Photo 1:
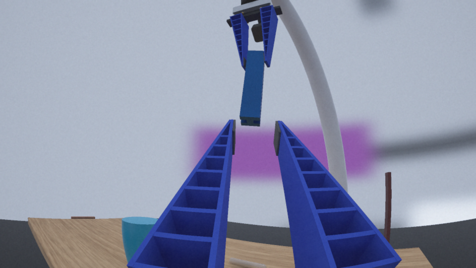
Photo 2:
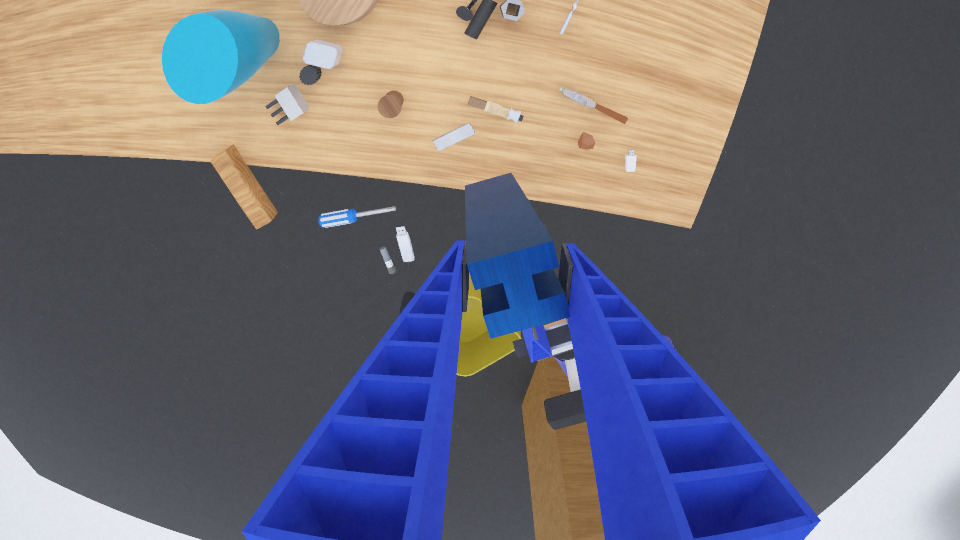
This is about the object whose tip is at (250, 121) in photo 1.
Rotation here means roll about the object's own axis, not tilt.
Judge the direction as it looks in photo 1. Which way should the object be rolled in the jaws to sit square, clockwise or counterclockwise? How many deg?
Counterclockwise, 16.7°

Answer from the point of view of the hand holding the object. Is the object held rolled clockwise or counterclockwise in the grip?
Counterclockwise

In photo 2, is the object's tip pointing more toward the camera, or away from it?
Away

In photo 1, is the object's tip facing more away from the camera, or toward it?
Toward

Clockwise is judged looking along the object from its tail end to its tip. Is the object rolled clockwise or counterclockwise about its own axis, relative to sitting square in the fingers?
Counterclockwise

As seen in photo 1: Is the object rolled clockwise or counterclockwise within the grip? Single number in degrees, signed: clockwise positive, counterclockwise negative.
16.7
